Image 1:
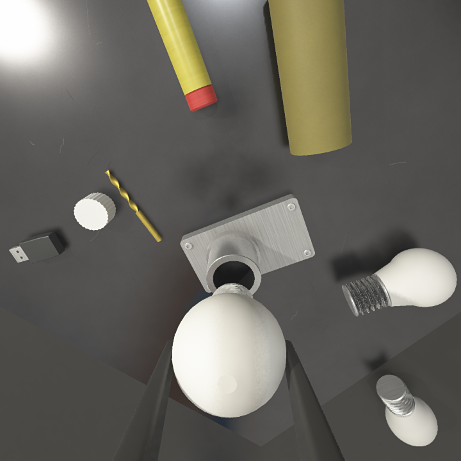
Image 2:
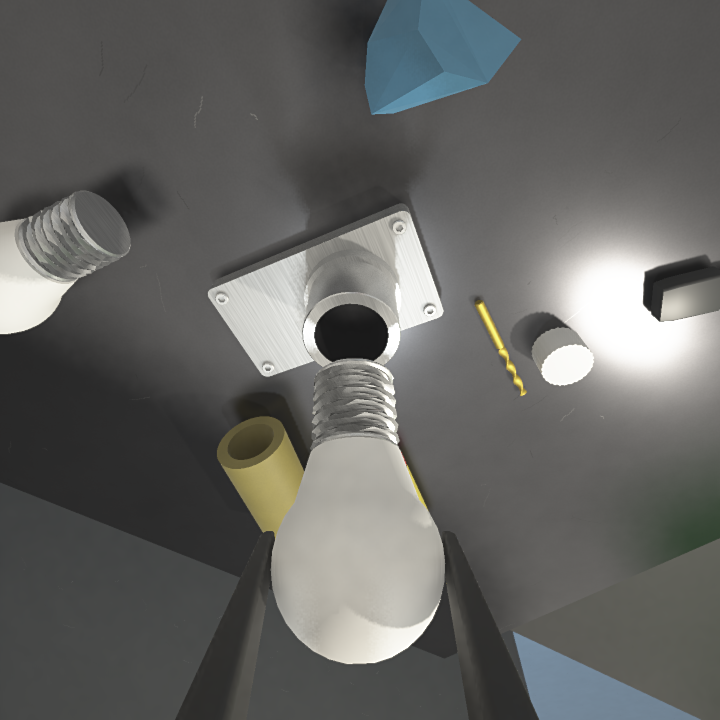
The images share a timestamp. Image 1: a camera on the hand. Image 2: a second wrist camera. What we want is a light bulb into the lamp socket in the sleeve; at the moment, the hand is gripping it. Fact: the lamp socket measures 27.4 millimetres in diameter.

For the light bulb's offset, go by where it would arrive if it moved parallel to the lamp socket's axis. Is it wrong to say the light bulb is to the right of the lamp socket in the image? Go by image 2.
No
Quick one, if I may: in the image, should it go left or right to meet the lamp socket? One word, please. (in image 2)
left
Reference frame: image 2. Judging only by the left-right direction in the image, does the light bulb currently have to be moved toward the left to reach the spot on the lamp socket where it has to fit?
Yes
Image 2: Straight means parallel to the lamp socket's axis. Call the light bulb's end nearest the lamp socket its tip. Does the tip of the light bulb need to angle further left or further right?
Further right
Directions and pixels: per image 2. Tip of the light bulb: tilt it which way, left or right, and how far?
2° to the right
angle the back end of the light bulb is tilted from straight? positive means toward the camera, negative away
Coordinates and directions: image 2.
-20°
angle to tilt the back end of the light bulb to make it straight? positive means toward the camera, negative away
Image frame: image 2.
+20°
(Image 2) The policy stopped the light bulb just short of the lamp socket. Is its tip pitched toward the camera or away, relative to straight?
Its tip is pitched toward the camera.
